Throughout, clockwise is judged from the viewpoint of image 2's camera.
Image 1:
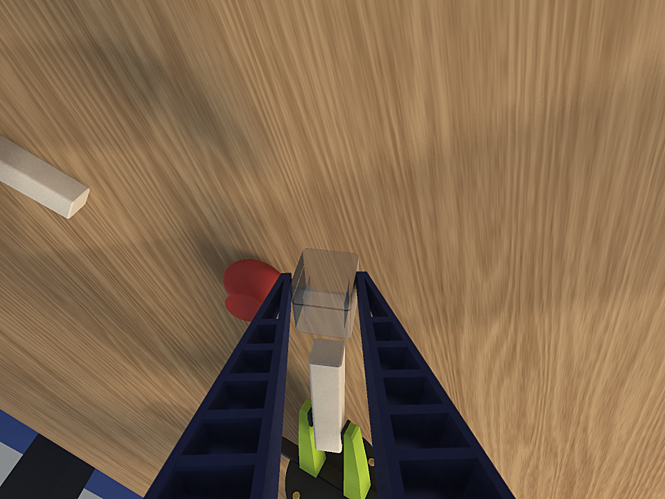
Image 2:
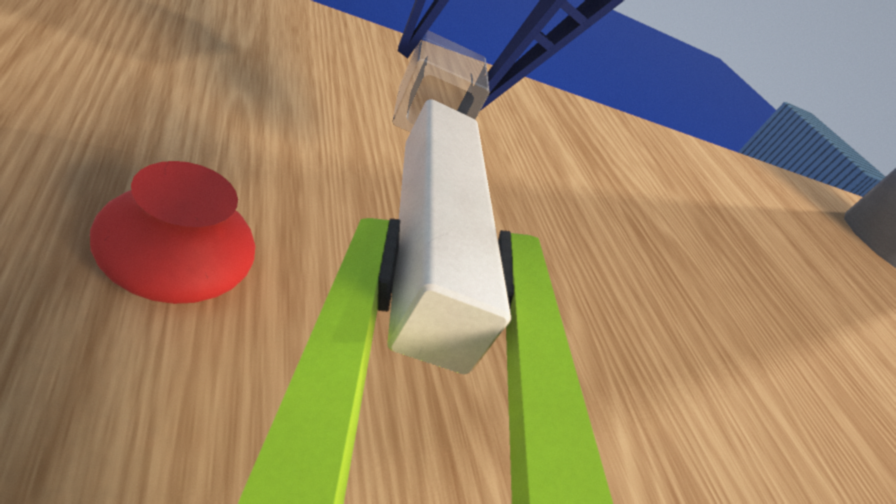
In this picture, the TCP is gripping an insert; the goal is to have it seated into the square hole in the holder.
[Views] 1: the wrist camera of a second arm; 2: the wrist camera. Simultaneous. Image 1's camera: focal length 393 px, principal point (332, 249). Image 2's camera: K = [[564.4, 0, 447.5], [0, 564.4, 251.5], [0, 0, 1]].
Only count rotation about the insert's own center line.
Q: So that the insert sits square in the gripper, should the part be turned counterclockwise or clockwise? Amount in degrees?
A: Counterclockwise, 21 degrees
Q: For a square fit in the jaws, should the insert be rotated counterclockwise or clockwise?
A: Counterclockwise
